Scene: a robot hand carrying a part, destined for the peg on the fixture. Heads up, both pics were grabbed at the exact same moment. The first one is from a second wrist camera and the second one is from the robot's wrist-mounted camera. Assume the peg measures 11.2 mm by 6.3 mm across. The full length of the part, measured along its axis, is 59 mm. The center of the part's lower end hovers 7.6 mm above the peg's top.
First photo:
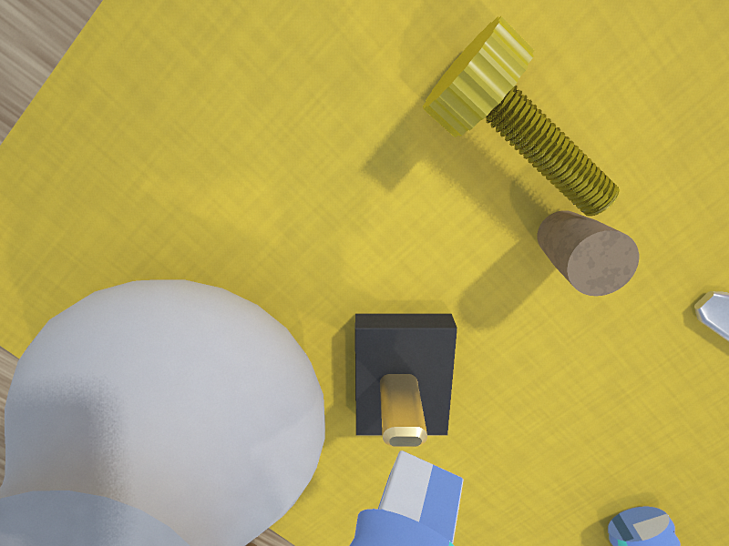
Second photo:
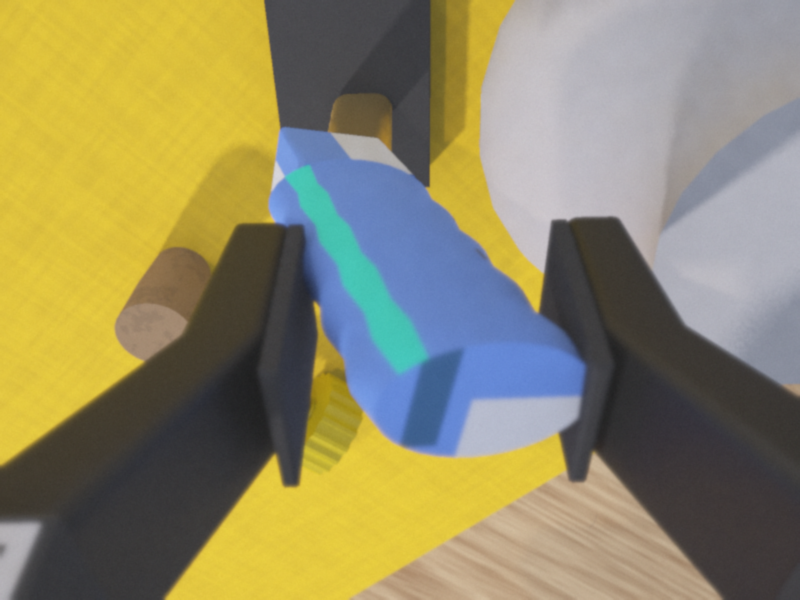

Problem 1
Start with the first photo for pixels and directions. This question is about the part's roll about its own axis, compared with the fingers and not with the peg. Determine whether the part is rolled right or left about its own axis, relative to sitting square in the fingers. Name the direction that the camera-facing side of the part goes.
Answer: right
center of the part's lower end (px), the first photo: [425, 476]
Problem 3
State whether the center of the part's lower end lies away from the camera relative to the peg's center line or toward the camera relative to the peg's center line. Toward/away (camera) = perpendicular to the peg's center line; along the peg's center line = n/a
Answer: away
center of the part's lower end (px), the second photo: [325, 166]
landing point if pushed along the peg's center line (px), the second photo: [329, 145]
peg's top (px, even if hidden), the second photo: [356, 165]
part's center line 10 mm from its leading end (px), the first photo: [415, 514]
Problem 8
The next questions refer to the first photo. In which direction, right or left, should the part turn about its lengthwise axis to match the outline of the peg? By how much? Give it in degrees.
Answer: 15 degrees left
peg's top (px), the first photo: [405, 441]
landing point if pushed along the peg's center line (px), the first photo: [421, 452]
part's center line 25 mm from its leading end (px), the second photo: [374, 236]
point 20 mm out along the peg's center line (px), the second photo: [350, 228]
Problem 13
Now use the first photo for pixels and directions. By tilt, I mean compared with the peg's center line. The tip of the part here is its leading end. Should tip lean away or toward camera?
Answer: away
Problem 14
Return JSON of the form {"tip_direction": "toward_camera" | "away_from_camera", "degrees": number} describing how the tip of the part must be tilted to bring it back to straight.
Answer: {"tip_direction": "away_from_camera", "degrees": 2}
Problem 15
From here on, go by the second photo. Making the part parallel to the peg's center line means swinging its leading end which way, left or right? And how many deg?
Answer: 17 degrees right
